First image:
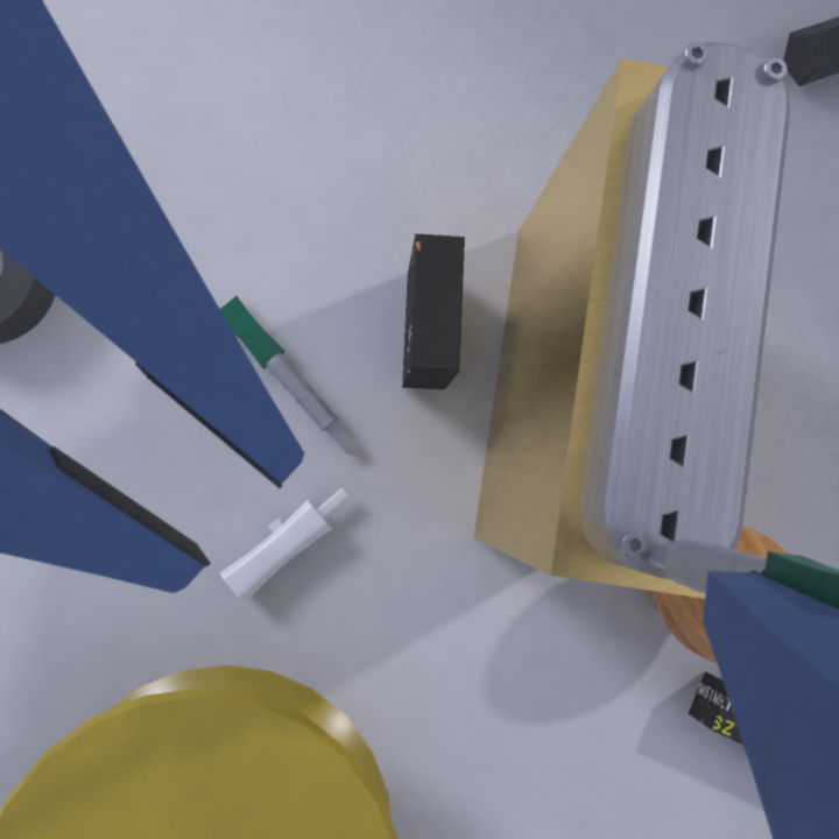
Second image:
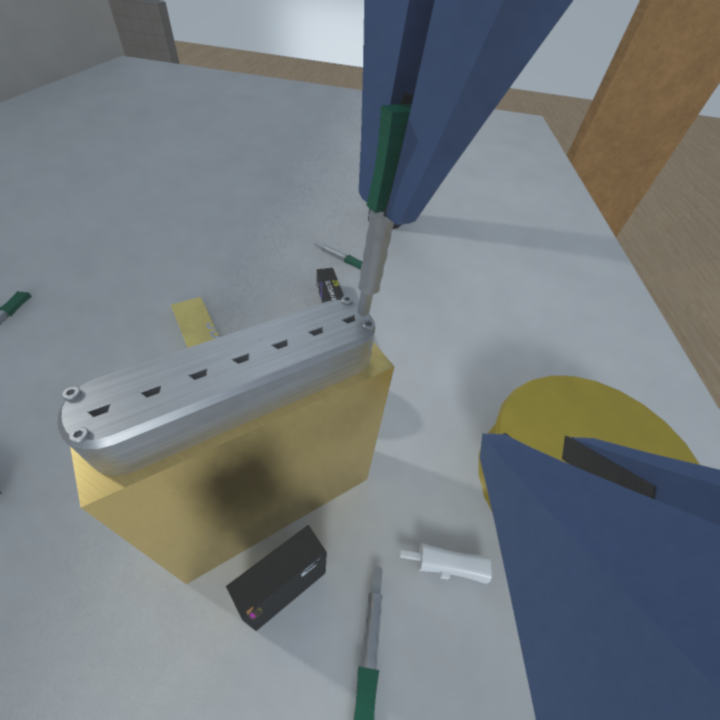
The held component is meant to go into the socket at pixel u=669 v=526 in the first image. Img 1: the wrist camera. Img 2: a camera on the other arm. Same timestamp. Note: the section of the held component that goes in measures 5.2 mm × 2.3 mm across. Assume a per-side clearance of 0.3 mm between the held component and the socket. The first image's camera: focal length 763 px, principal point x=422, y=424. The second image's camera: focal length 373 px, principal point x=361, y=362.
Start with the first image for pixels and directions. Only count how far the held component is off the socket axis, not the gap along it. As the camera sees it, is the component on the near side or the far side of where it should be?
the near side

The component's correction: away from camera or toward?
Away from the camera.

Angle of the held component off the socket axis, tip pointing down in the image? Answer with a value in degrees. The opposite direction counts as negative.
-2

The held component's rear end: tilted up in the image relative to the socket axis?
No

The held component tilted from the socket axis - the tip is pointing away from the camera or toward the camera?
Away

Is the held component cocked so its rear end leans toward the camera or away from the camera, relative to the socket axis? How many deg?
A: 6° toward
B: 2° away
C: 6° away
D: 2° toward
D
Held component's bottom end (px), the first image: x=660, y=552
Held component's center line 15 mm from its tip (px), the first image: x=691, y=563
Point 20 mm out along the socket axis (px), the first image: x=717, y=532
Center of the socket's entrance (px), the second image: x=349, y=319
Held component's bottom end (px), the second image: x=363, y=315
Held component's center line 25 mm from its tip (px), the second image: x=374, y=261
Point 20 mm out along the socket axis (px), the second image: x=353, y=277
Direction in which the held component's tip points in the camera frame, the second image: [-0.13, 0.64, 0.76]
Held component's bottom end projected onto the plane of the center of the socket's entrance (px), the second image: x=363, y=318
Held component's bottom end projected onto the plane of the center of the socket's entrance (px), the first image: x=656, y=552
